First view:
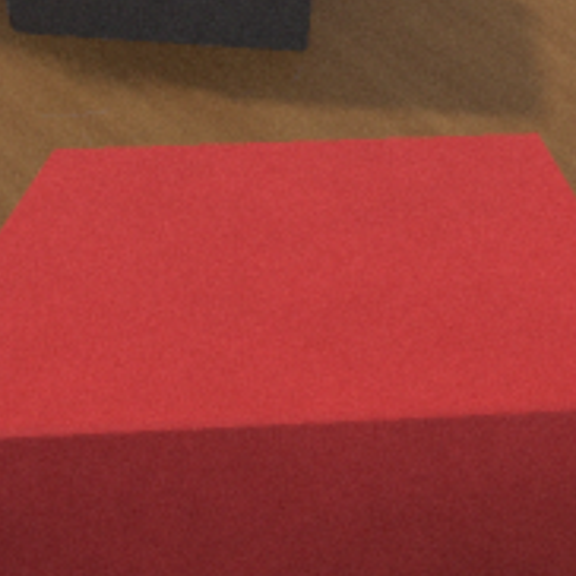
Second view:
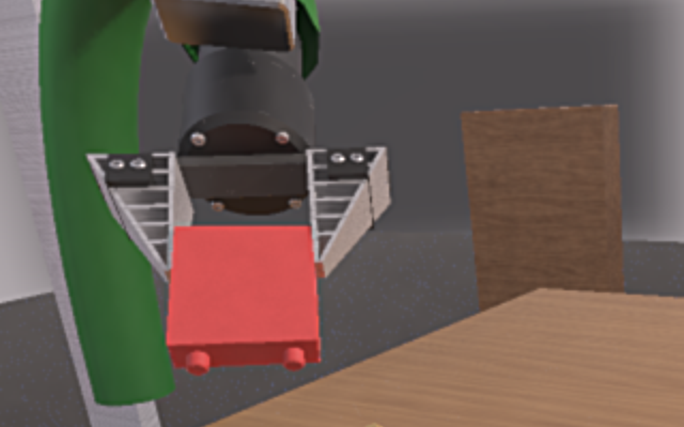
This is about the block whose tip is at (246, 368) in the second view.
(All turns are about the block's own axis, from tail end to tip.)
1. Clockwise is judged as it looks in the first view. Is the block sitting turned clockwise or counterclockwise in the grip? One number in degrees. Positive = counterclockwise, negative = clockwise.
3.8
